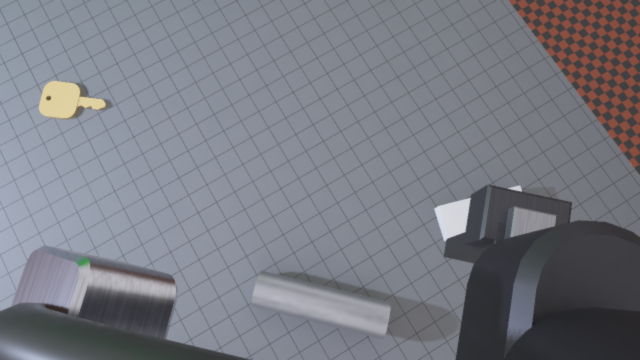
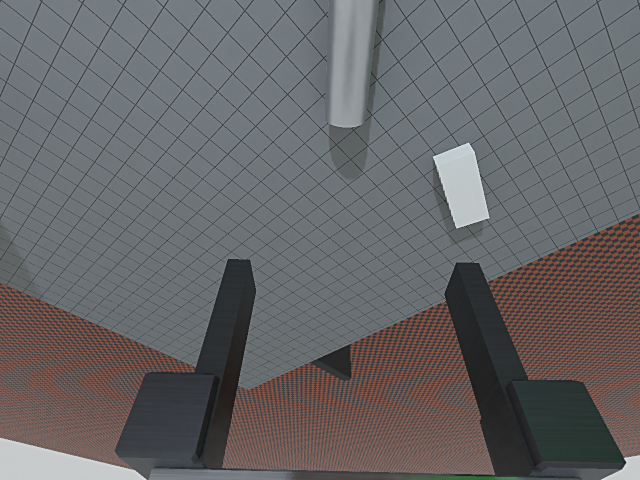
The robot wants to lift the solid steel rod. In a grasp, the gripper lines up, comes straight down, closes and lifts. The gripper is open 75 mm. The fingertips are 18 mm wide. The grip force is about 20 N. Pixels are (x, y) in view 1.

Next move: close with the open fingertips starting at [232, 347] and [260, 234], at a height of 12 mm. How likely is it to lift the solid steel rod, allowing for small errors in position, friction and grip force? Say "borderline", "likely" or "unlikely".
borderline
